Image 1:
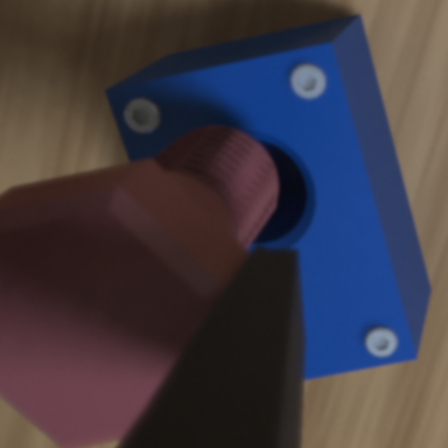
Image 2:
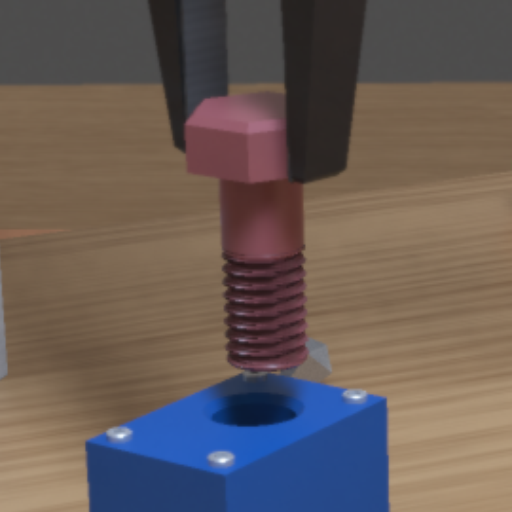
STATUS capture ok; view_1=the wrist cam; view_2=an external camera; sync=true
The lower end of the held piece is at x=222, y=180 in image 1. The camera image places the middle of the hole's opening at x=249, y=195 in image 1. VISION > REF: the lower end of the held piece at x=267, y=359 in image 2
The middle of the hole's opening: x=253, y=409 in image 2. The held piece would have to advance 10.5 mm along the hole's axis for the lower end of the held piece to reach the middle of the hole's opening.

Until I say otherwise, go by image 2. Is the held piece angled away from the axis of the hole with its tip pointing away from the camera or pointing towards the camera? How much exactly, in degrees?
0.0°

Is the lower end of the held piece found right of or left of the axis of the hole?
right

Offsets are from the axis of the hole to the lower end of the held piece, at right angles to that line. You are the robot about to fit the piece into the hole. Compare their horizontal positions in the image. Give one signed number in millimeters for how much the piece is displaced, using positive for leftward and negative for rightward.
-3.7 mm

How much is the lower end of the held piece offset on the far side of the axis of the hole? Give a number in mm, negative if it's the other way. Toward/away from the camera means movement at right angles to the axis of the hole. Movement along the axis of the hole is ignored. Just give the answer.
4.9
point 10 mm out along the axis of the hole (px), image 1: x=234, y=212
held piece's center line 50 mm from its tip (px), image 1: x=116, y=295
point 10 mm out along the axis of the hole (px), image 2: x=251, y=368
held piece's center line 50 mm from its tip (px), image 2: x=259, y=152
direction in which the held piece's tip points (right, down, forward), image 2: [0.03, 0.94, 0.35]
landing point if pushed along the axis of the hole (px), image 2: x=268, y=401
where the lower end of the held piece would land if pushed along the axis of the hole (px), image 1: x=237, y=163
